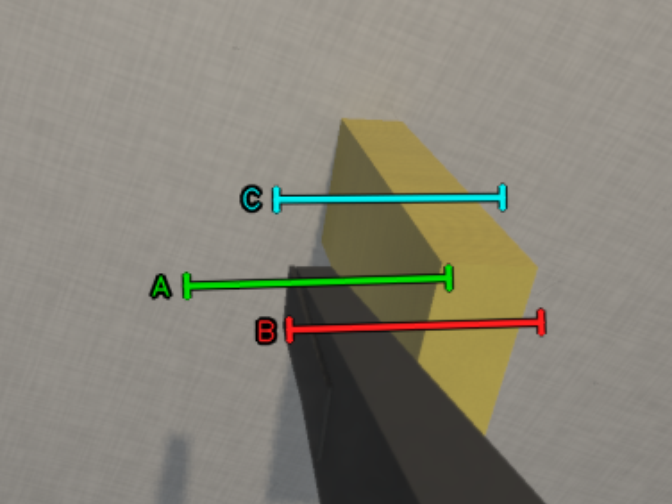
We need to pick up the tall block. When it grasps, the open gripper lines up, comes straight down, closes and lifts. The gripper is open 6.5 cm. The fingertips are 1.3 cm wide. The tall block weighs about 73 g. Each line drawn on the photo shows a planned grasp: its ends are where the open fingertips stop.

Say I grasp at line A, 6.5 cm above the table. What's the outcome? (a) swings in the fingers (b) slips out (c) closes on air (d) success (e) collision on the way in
e
